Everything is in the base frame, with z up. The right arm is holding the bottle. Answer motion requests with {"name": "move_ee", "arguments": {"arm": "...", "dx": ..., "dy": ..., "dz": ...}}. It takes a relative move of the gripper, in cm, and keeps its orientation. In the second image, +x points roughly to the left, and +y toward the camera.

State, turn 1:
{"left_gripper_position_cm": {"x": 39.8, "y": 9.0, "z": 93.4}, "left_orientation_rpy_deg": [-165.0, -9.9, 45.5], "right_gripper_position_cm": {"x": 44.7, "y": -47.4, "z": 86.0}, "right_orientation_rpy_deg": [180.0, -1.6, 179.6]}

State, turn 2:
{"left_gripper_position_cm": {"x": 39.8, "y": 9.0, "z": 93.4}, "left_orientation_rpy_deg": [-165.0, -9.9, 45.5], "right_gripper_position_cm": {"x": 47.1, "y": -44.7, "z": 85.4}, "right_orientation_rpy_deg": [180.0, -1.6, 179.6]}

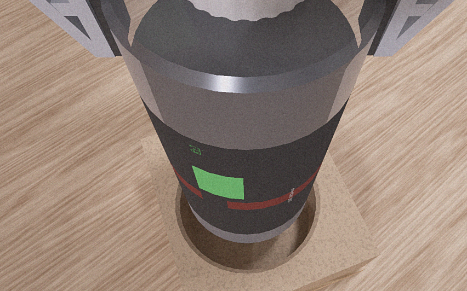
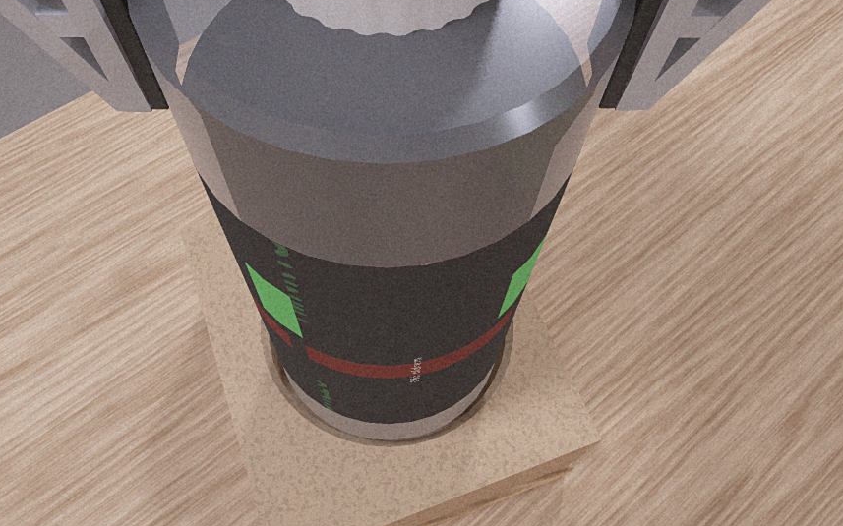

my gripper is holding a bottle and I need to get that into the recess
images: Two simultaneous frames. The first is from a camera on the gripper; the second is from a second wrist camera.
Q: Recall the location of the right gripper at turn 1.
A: {"x": 44.7, "y": -47.4, "z": 86.0}
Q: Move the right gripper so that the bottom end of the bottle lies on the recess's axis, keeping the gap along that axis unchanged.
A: {"name": "move_ee", "arguments": {"arm": "right", "dx": 0.0, "dy": -0.6, "dz": 0.0}}
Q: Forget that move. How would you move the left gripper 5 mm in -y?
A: {"name": "move_ee", "arguments": {"arm": "left", "dx": 0.0, "dy": -0.5, "dz": 0.0}}
